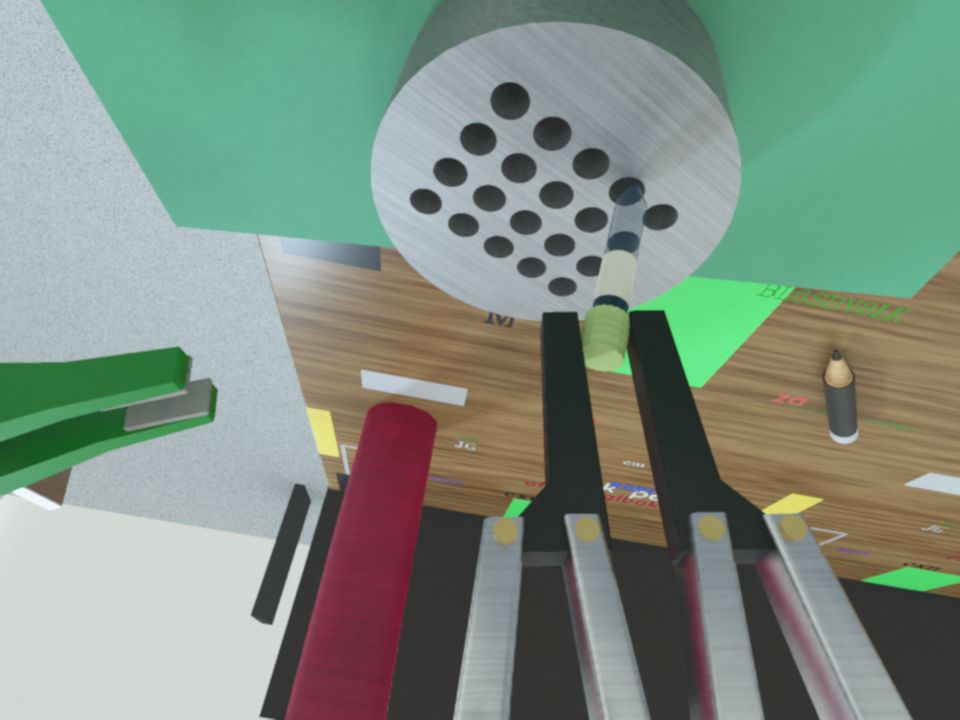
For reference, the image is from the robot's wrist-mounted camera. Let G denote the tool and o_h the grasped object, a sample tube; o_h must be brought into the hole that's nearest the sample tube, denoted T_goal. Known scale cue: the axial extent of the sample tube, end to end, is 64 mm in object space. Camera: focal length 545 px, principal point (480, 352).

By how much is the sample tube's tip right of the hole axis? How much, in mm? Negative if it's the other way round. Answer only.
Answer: 2
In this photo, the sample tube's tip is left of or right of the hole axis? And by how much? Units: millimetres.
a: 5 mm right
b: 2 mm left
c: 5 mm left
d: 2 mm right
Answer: d
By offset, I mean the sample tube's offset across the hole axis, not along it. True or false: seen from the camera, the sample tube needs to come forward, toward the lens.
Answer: False
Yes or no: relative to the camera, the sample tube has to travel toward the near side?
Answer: No
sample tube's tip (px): (634, 187)
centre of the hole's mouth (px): (626, 191)
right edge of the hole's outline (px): (645, 189)
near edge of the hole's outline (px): (626, 177)
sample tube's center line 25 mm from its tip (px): (622, 246)
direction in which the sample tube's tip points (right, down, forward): [0.28, -0.82, 0.51]
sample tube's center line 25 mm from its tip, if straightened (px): (637, 245)
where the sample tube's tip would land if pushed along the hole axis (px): (634, 186)
